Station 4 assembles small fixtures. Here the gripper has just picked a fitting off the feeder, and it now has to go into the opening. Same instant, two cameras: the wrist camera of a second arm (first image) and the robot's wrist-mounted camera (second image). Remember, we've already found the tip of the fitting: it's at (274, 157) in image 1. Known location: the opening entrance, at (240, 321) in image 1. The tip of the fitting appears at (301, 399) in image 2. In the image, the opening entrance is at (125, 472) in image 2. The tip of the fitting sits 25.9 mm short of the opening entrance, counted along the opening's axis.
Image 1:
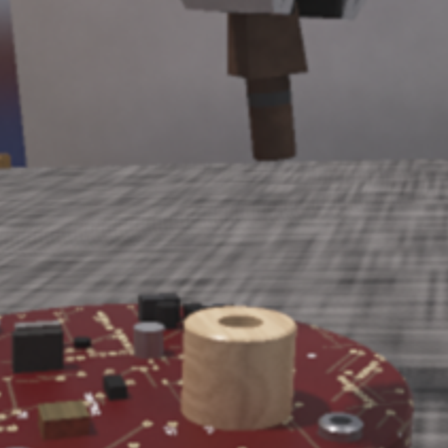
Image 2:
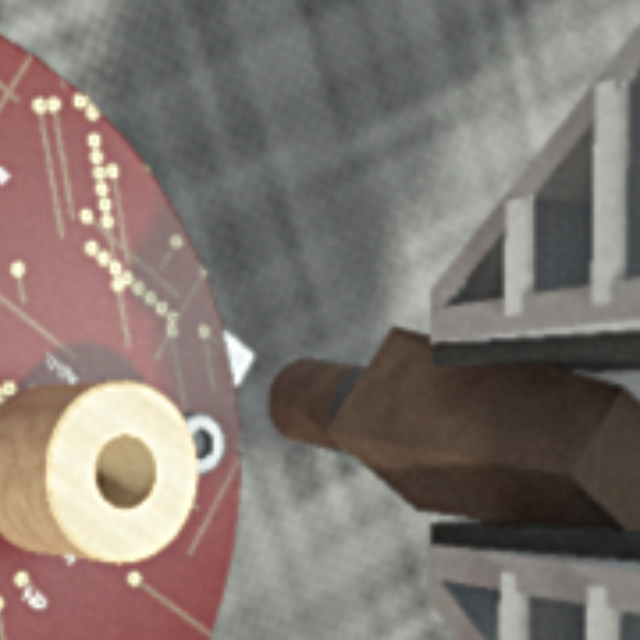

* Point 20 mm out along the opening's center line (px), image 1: (246, 197)
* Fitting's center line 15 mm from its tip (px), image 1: (266, 63)
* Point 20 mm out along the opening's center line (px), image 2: (253, 477)
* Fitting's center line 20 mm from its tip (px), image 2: (464, 431)
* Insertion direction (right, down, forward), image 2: [-0.52, -0.02, 0.85]
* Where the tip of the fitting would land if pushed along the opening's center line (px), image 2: (128, 403)
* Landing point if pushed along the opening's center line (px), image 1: (267, 313)

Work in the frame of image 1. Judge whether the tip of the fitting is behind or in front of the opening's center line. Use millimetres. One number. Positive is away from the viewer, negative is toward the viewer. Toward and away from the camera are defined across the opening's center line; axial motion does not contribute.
5

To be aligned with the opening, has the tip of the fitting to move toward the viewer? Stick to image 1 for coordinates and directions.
Yes

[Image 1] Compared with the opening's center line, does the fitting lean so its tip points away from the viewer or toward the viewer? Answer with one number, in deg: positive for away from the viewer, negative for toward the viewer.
4

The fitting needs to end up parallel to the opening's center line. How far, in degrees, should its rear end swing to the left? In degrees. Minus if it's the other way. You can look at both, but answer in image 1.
-8

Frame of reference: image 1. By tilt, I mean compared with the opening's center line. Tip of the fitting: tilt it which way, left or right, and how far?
8° to the left
